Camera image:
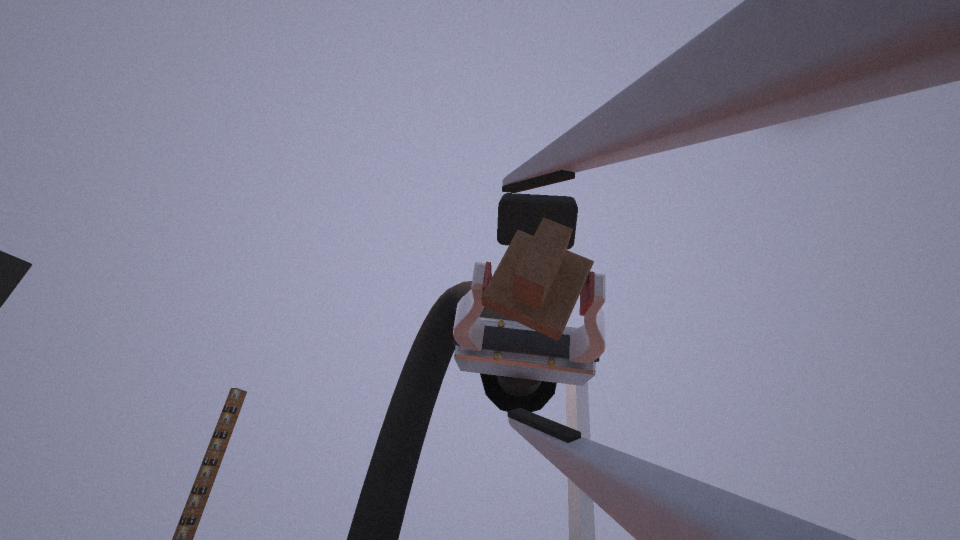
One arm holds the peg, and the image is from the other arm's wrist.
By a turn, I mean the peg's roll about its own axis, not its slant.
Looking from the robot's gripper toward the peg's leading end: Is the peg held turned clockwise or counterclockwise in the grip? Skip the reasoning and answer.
Counterclockwise
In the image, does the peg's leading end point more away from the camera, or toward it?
Toward
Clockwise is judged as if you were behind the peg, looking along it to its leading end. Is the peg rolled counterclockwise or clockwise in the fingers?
Counterclockwise
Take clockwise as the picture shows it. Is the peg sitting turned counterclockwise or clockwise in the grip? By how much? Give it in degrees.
Clockwise, 19.8 degrees
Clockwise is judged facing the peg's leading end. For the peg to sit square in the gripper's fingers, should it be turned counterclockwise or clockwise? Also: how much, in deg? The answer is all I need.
Counterclockwise, 19.8 degrees
